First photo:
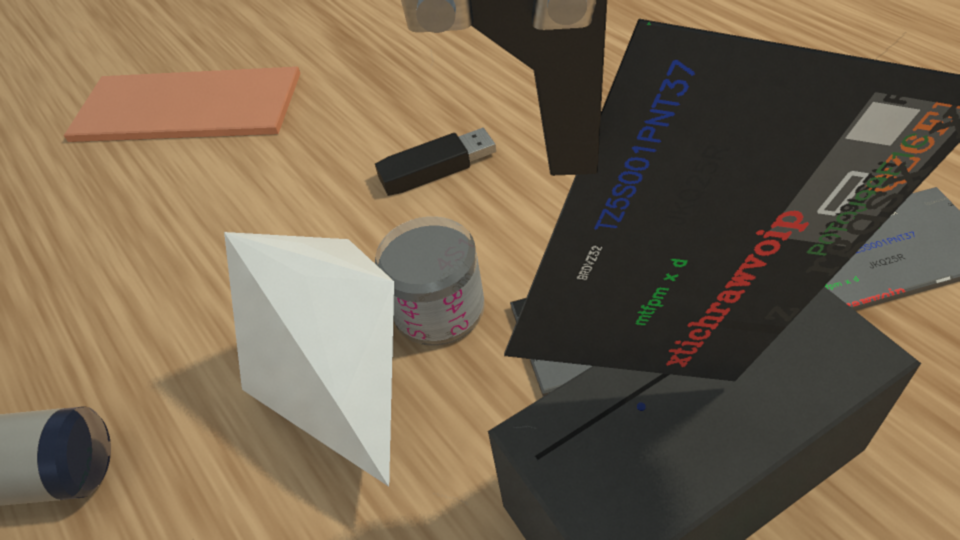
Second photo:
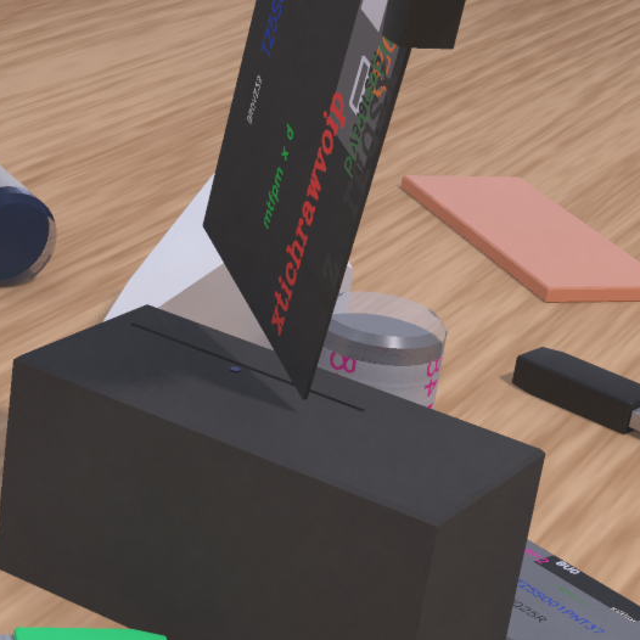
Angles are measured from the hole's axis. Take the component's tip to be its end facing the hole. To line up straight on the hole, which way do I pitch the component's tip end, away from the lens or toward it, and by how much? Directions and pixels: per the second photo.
Toward the lens, 15.6°
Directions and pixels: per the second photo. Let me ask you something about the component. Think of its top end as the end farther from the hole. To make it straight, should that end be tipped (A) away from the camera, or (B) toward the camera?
A
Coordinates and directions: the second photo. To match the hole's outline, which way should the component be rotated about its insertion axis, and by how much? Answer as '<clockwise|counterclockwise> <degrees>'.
counterclockwise 32.9
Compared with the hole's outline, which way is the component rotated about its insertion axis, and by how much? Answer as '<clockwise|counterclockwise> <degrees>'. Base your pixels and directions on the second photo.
clockwise 32.9
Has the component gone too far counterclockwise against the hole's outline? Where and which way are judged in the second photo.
No
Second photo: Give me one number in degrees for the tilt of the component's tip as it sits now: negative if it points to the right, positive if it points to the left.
+5.4°
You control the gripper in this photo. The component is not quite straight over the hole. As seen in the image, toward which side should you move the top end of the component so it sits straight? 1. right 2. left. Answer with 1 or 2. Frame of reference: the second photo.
2
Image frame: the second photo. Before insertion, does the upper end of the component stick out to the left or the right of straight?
right
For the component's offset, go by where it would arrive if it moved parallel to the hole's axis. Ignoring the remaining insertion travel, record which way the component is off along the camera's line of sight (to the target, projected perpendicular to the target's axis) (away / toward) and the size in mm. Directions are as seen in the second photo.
Away, 2.9 mm
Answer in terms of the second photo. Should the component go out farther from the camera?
No
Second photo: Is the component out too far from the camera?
Yes
